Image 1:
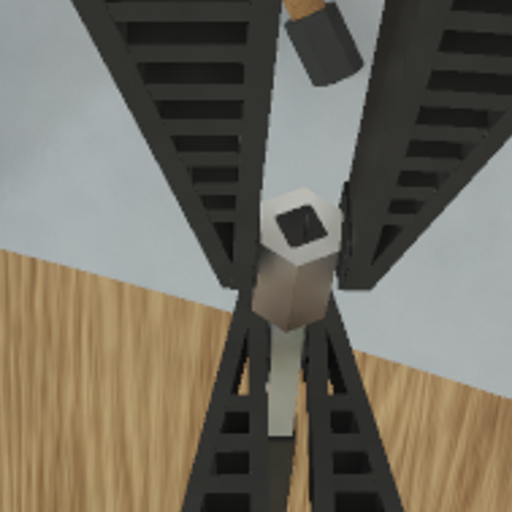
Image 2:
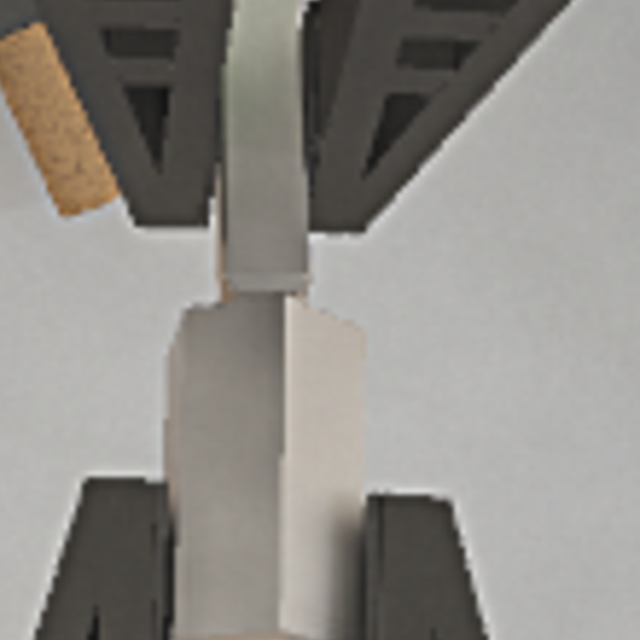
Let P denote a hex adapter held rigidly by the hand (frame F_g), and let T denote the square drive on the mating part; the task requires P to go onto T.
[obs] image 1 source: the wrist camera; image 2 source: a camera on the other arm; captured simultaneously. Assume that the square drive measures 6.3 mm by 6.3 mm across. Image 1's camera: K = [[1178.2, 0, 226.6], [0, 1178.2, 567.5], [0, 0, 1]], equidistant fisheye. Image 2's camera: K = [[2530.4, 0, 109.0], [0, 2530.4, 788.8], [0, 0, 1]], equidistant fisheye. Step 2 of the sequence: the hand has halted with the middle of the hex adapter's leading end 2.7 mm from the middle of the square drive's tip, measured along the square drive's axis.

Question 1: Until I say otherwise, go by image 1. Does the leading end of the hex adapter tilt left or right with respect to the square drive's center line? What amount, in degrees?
left, 2 deg
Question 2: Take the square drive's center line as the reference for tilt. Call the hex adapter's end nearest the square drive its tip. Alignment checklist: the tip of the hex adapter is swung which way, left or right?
left
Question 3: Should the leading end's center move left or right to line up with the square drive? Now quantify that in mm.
0 mm
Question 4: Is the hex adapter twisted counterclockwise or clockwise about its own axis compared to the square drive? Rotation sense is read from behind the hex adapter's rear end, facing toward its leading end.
counterclockwise
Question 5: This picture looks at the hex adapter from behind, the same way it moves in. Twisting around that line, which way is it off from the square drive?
Counterclockwise.
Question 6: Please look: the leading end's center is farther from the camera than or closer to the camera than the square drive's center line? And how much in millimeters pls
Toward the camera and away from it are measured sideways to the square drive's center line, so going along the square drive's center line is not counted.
0 mm
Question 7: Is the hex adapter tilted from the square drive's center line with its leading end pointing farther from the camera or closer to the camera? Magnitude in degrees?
closer, 2 deg
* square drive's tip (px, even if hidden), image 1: [288, 302]
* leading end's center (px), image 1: [289, 296]
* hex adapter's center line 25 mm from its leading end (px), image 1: [300, 226]
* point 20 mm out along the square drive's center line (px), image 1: [293, 252]
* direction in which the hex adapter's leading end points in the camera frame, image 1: [-0.03, 0.24, 0.97]
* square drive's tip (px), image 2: [263, 306]
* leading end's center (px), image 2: [264, 339]
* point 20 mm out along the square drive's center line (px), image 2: [270, 558]
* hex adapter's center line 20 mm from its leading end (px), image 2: [259, 597]
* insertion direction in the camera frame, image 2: [0.00, -0.95, 0.31]
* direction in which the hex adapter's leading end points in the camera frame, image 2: [0.04, -0.96, 0.29]
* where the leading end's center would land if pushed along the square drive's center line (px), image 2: [263, 306]
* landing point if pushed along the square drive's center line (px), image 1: [288, 302]
